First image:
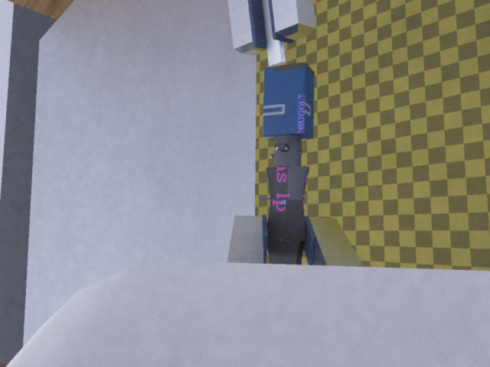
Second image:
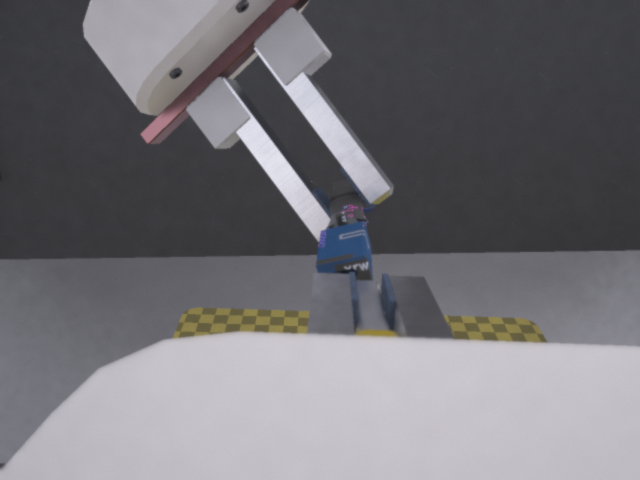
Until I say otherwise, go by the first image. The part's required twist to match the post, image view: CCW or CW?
CCW
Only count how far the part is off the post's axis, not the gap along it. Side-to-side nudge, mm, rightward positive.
-3.9 mm
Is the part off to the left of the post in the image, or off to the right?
It's off to the right.
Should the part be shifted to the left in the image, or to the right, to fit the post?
It should be shifted to the left.
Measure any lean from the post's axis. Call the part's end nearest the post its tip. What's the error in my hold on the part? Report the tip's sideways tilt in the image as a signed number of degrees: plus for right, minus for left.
7.5°
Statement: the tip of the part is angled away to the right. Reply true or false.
true
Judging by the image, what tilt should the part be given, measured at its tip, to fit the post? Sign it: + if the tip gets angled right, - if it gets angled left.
-7.5°
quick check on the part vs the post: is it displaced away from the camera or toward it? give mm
toward the camera, 4.9 mm
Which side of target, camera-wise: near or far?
Near.
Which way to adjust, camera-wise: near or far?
Far.
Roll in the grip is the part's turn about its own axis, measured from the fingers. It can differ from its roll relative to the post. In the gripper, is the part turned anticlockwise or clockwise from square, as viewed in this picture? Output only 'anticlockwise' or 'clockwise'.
anticlockwise
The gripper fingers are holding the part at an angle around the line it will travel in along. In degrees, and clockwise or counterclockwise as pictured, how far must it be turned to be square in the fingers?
25.2 degrees, clockwise
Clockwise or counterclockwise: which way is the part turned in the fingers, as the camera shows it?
counterclockwise
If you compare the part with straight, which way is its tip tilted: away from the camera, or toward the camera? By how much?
Away from the camera, 7.3 degrees
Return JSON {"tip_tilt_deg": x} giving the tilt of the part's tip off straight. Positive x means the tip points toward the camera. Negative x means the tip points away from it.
{"tip_tilt_deg": -7.3}
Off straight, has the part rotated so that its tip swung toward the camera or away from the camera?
Away from the camera
